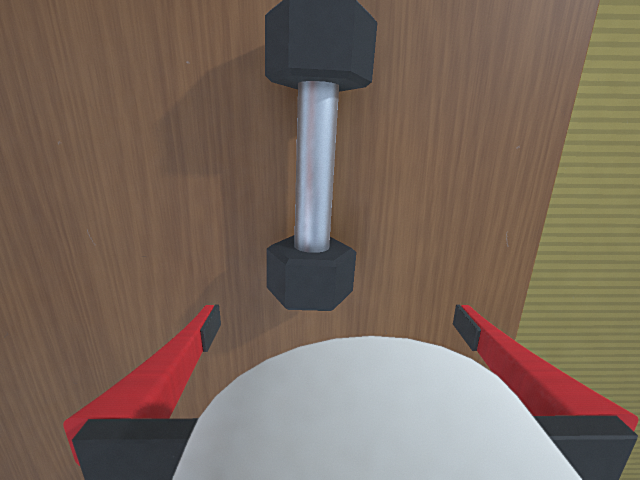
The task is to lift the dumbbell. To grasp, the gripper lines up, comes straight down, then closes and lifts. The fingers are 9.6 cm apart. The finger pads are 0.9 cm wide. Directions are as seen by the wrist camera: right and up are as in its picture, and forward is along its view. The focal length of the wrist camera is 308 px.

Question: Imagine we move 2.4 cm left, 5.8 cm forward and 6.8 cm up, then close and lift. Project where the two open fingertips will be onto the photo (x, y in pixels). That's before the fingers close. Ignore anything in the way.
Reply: (211, 176) and (371, 177)

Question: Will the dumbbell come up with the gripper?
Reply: No

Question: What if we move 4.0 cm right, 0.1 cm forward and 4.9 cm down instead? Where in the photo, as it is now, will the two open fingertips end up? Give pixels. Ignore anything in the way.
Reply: (317, 432) and (547, 431)

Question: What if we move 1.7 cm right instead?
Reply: (261, 314) and (493, 314)

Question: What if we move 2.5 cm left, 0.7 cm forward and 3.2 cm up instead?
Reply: (167, 236) and (389, 237)

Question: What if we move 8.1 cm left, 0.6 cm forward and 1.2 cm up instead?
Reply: (34, 283) and (259, 284)
